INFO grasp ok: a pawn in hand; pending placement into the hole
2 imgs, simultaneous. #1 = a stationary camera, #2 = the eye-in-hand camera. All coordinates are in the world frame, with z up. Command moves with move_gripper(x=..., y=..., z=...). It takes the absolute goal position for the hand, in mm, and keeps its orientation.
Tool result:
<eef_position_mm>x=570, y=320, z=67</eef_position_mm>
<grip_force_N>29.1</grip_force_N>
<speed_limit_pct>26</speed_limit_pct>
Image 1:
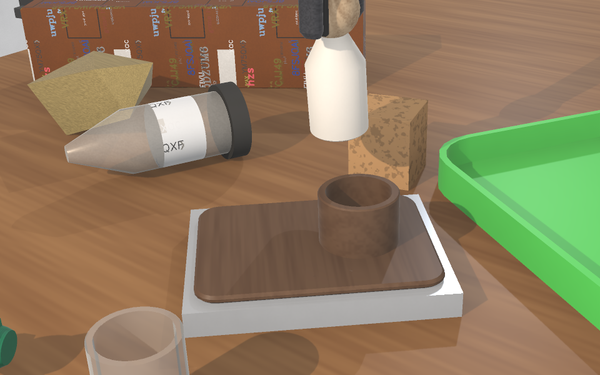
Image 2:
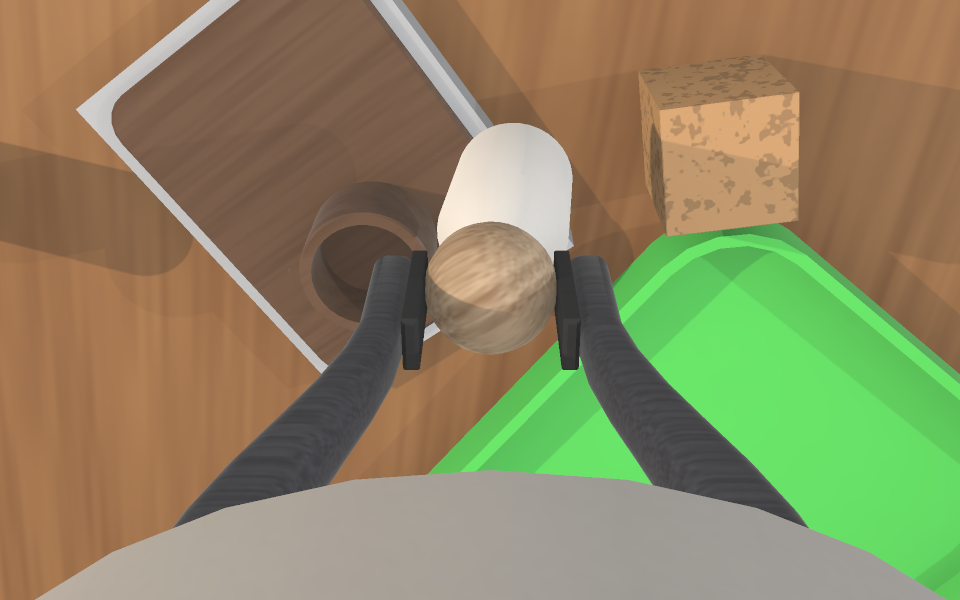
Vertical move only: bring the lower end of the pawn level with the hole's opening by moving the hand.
move_gripper(x=570, y=320, z=61)
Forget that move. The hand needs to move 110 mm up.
move_gripper(x=570, y=320, z=177)
